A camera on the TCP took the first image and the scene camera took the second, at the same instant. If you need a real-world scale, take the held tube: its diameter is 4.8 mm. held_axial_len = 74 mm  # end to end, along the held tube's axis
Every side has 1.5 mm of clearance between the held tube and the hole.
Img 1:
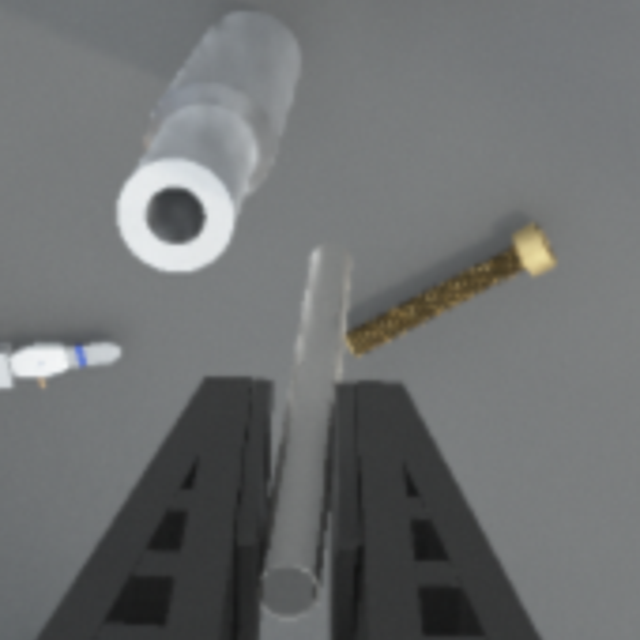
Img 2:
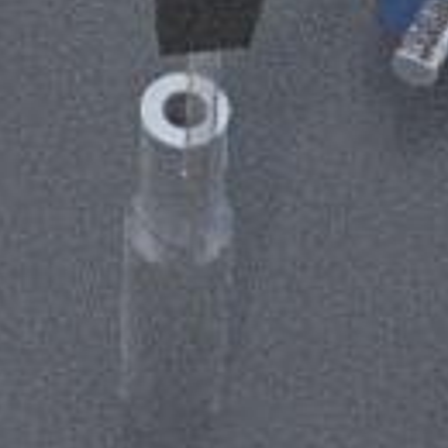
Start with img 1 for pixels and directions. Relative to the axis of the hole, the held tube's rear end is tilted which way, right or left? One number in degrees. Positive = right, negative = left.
0

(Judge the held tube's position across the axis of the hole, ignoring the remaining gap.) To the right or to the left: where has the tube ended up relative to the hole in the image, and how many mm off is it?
To the right, 20 mm

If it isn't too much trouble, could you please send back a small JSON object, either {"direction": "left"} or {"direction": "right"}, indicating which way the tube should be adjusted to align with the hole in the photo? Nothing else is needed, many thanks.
{"direction": "left"}
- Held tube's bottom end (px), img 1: [331, 261]
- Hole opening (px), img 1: [175, 216]
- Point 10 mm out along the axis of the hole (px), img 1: [163, 240]
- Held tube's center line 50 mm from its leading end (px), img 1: [307, 446]
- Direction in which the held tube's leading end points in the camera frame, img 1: [0.11, -0.30, 0.95]
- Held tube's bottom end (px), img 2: [198, 174]
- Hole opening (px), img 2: [184, 109]
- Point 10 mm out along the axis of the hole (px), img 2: [186, 76]
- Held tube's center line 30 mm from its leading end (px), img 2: [204, 69]
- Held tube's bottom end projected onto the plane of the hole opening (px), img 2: [196, 212]
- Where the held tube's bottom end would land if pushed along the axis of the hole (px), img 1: [335, 231]

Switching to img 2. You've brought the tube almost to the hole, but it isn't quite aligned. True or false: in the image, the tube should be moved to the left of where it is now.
True

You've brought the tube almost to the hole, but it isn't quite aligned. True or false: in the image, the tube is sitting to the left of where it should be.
False
